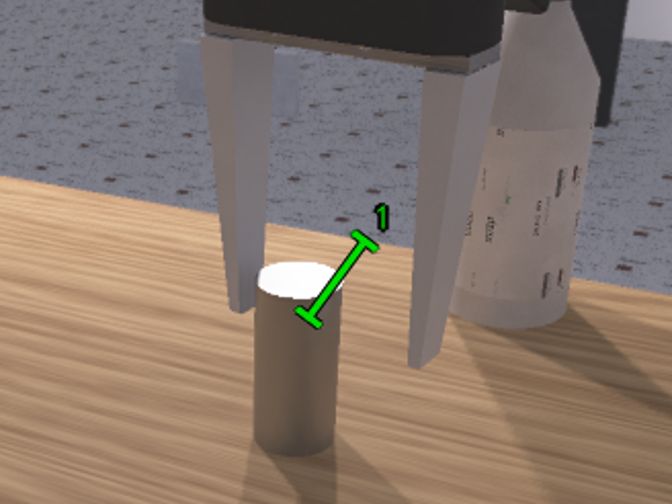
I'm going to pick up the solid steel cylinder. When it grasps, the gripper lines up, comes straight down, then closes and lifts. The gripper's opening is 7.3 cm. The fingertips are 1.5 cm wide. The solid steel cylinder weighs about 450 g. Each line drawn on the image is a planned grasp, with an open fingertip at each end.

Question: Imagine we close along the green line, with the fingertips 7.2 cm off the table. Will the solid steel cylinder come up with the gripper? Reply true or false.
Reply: false
